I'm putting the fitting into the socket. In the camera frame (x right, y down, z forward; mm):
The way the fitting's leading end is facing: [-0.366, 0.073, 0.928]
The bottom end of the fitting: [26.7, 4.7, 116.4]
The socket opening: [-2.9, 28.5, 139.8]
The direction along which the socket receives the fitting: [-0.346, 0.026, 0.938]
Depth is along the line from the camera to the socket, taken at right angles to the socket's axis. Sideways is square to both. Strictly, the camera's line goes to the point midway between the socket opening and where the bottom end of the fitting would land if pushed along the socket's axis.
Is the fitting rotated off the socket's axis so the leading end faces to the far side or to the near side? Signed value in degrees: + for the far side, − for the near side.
-1
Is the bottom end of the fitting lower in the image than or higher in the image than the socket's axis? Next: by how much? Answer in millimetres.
Higher, 27 mm
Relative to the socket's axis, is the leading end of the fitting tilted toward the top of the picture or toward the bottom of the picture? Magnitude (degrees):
Down, 3 degrees
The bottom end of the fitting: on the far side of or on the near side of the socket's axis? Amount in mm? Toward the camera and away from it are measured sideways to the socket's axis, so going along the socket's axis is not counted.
Far side, 14 mm
